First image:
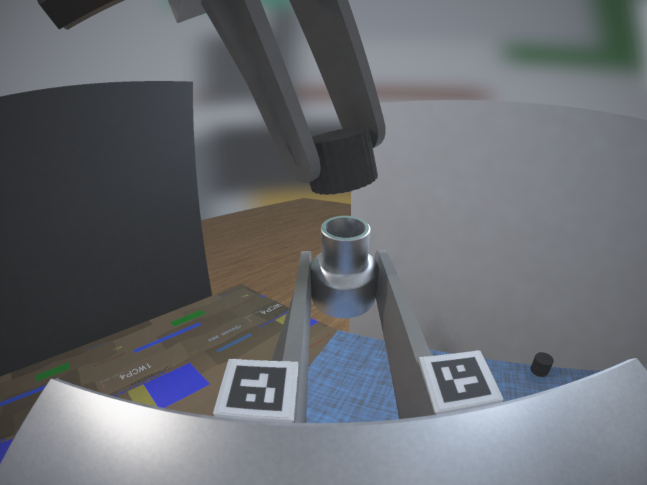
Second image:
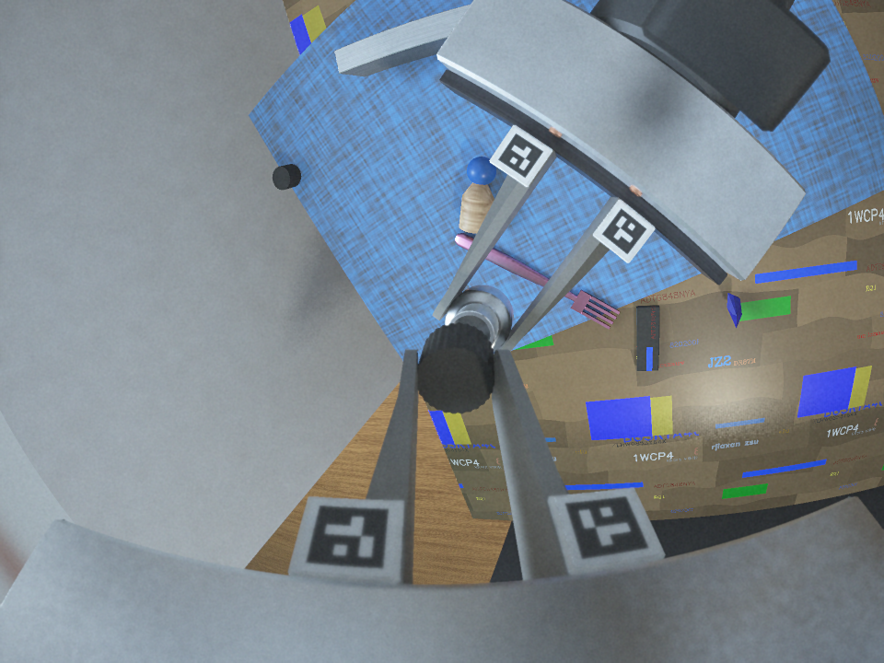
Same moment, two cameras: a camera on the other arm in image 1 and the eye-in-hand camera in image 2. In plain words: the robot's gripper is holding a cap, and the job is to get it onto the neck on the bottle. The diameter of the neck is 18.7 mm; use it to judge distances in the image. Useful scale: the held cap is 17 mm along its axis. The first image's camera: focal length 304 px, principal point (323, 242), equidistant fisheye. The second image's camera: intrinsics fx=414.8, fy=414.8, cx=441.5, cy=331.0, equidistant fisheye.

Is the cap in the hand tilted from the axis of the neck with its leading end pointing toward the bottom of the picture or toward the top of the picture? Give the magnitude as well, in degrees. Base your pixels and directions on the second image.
11° up

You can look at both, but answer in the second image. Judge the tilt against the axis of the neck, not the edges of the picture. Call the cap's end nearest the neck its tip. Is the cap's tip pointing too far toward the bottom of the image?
No

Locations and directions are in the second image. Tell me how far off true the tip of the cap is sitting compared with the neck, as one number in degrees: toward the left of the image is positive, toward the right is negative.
7°

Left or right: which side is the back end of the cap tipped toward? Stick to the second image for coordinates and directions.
Right

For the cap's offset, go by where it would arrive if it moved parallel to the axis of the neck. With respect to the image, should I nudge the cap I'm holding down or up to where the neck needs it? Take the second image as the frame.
up

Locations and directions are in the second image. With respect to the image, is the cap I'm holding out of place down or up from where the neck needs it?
down
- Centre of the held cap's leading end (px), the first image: (344, 181)
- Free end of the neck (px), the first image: (345, 227)
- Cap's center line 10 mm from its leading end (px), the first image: (338, 155)
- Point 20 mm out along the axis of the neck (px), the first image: (346, 177)
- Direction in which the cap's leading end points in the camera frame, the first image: [0.23, 0.86, 0.46]
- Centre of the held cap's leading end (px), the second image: (458, 354)
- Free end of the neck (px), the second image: (470, 335)
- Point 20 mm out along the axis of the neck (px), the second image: (460, 350)
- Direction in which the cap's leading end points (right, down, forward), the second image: [0.10, -0.44, 0.89]
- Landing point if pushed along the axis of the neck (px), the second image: (467, 341)
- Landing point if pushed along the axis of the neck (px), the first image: (343, 223)

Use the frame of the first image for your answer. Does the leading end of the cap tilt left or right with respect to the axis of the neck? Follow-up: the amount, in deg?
13° right

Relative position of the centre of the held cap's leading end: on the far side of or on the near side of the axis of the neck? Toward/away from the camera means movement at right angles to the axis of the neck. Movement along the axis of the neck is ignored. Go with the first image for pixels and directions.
Far side

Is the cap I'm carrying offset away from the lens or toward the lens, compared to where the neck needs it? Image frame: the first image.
It's offset away from the lens.
